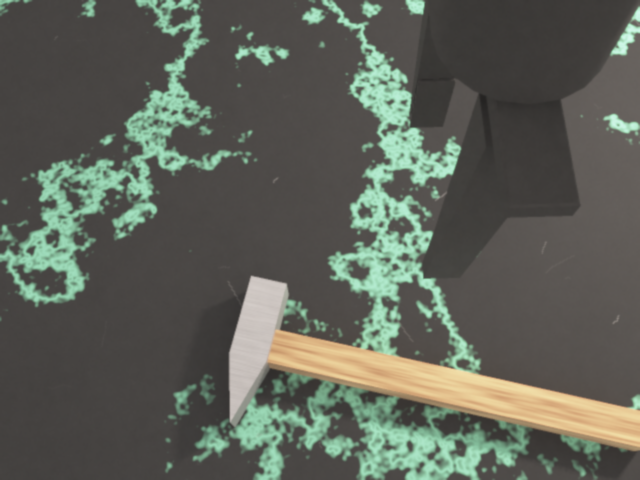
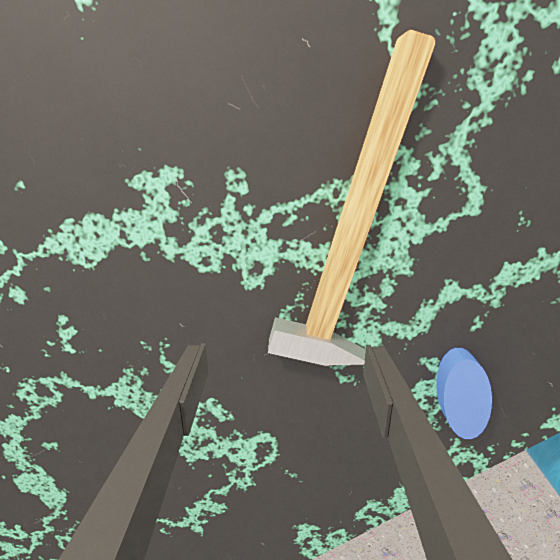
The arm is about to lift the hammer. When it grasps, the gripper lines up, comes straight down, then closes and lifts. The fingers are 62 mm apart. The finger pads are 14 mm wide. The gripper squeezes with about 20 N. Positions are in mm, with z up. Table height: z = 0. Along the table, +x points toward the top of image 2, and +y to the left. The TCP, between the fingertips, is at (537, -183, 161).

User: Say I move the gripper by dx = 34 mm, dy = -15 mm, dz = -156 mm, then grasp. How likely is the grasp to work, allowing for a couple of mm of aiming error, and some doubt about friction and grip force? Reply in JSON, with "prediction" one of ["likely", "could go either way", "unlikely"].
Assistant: {"prediction": "unlikely"}

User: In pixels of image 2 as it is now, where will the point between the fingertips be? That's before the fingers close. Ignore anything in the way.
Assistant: (306, 198)

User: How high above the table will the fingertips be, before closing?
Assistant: 4 mm

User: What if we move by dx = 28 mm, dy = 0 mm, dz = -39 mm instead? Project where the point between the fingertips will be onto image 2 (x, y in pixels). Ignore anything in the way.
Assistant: (286, 258)

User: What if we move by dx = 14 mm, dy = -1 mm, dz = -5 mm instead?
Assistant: (288, 320)
